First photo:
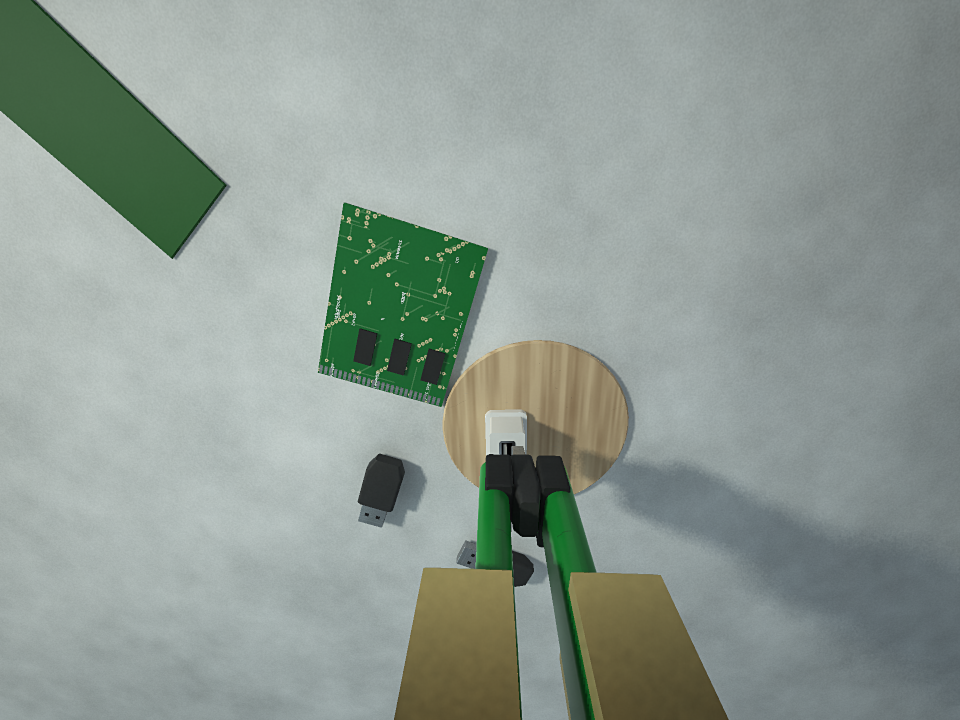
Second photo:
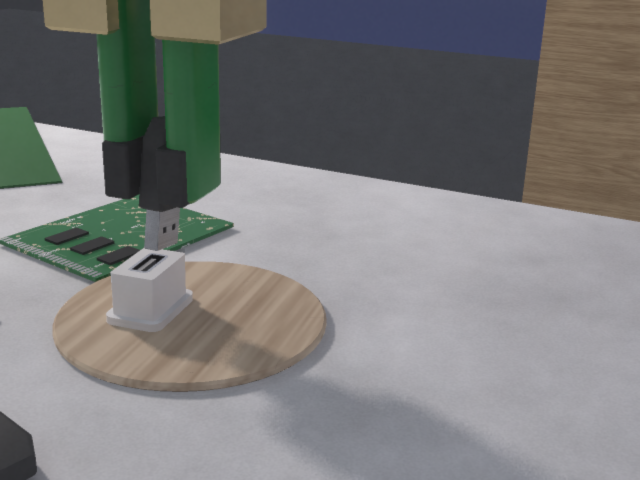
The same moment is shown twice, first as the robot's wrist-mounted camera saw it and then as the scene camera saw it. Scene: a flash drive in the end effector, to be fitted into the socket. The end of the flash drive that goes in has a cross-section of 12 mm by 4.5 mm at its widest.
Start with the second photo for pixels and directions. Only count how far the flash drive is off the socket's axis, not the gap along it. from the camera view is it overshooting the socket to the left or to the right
to the right

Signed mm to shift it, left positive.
3.8 mm

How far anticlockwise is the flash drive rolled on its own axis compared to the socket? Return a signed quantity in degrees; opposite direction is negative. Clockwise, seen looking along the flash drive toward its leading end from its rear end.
-2

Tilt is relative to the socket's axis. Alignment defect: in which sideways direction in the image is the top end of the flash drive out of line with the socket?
Right

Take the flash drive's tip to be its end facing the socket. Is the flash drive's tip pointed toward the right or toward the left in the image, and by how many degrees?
Toward the left, 6°

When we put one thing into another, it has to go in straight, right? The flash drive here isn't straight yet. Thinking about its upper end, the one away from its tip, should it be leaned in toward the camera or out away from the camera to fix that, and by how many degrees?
In toward the camera, 7 degrees.

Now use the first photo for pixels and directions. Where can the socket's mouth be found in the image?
[507, 455]

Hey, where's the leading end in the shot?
[516, 460]

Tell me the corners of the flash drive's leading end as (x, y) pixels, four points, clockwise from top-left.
[511, 445], [523, 445], [522, 474], [510, 474]

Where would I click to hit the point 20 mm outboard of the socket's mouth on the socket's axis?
[509, 489]

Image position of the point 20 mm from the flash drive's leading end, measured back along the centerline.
[522, 487]

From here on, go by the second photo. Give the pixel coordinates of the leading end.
[161, 246]

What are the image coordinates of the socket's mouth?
[148, 262]

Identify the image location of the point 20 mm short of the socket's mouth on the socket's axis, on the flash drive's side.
[145, 198]

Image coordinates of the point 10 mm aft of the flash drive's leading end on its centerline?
[163, 212]

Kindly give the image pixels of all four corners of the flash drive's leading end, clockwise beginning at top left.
[143, 248], [164, 240], [177, 243], [157, 251]

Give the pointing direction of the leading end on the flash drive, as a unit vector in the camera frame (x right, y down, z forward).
[-0.11, 0.97, 0.23]

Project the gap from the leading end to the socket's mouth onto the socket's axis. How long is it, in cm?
0.52 cm

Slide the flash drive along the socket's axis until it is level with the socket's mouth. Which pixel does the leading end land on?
[161, 262]

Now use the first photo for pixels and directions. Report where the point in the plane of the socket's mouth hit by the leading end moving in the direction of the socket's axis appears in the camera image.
[516, 452]

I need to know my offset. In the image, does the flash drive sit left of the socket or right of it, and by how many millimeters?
Right of it, 3.5 mm

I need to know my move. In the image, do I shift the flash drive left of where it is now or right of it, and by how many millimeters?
Left of it, 3.5 mm

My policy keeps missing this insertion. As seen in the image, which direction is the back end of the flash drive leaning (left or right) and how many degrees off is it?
Right, 2 degrees

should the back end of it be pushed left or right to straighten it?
left
